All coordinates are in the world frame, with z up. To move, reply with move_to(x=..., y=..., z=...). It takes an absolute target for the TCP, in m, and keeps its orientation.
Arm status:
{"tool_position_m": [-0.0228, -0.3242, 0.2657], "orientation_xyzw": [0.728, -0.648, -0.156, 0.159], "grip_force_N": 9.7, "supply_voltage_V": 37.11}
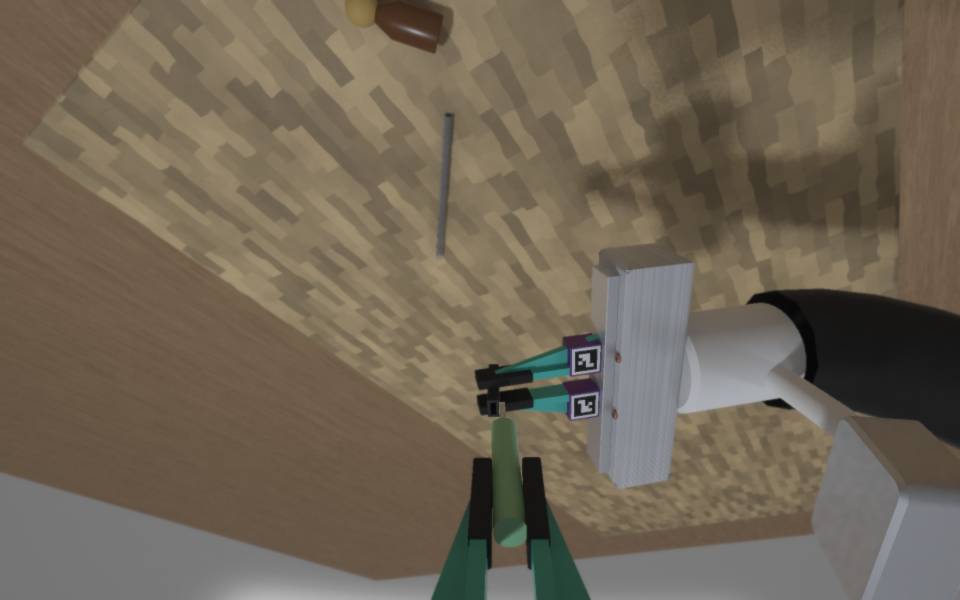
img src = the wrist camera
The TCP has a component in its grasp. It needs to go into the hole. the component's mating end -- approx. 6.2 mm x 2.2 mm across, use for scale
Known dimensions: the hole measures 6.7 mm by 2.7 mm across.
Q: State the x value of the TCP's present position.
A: -0.0228
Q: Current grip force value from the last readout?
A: 9.7 N
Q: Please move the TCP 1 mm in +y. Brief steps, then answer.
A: Now at [-0.0228, -0.3242, 0.2657]
Move by [0.0000, 0.0010, 0.0000]
x: -0.0228 + 0.0000 = -0.0228
y: -0.3242 + 0.0010 = -0.3232
z: 0.2657 + 0.0000 = 0.2657
=> move_to(x=-0.0228, y=-0.3232, z=0.2657)
